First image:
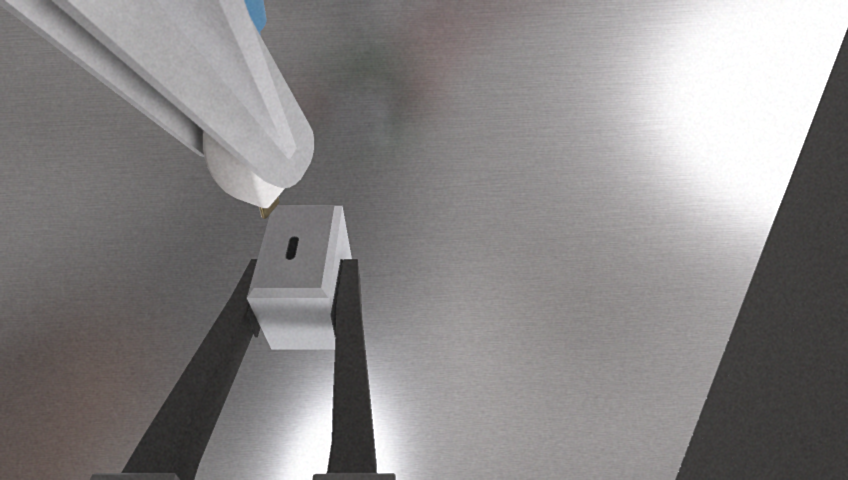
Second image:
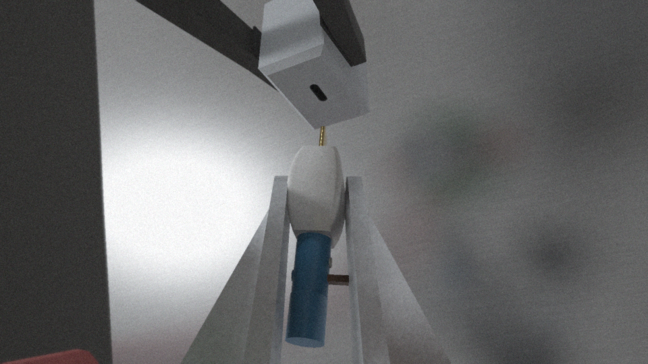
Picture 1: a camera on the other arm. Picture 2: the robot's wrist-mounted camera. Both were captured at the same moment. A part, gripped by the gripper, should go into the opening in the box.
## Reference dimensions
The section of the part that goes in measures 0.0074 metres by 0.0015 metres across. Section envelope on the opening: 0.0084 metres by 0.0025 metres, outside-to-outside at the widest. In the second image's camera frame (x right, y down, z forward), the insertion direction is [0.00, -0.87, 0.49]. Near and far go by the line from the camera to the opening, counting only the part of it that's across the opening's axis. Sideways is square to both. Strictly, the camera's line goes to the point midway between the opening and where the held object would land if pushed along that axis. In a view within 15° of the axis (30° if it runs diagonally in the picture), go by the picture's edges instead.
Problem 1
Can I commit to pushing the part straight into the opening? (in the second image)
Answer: Not yet. Tilt the part's rear end 4.3° right and 2.4° to the near side, pivoting on its tip. Turn it 21.0° counterclockwise, as seen from its rear end. Shift the part 2 mm left and 2 mm to the far side. Then guide it straight in.
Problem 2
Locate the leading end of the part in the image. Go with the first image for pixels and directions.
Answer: [270, 209]
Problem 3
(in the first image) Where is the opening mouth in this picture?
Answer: [292, 247]
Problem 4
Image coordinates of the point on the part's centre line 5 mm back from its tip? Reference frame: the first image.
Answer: [267, 196]
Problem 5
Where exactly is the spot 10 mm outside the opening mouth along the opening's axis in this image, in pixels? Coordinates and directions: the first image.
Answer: [284, 224]
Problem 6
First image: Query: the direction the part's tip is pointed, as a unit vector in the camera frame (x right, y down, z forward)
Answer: [-0.09, 0.65, 0.76]
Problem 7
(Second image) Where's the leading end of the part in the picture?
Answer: [323, 132]
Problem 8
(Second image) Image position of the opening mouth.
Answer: [318, 93]
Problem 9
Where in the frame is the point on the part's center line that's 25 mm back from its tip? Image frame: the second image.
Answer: [316, 210]
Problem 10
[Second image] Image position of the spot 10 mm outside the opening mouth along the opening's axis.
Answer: [318, 118]
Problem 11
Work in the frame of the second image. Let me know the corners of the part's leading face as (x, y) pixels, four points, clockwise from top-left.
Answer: [320, 125], [325, 125], [327, 139], [322, 139]
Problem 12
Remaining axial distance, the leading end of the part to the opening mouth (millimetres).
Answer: 16 mm
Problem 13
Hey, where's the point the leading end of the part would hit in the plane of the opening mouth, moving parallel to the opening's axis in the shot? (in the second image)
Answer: [323, 89]
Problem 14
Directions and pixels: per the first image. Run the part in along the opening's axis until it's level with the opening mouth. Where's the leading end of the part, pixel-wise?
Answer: [284, 249]
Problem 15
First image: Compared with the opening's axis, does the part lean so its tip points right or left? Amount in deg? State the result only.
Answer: 4.6° left
